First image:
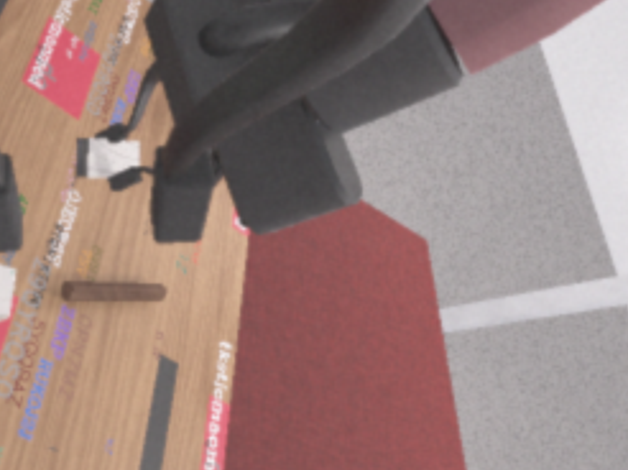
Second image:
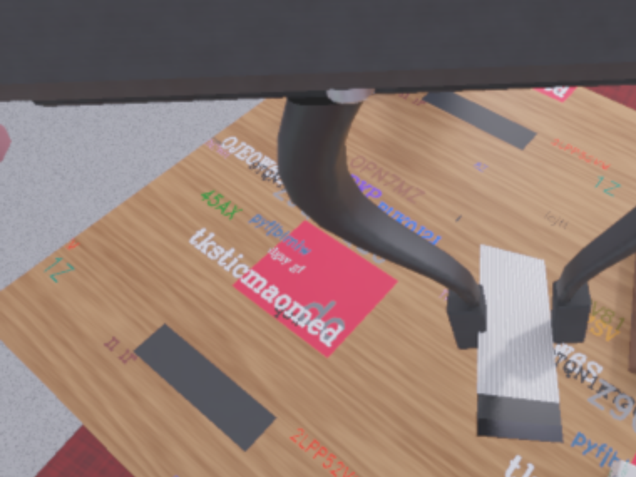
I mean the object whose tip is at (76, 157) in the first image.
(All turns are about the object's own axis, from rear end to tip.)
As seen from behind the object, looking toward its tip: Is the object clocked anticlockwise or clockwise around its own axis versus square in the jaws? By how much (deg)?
Anticlockwise, 23°

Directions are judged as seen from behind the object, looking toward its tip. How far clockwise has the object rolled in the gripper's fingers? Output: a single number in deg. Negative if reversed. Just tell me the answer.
-23
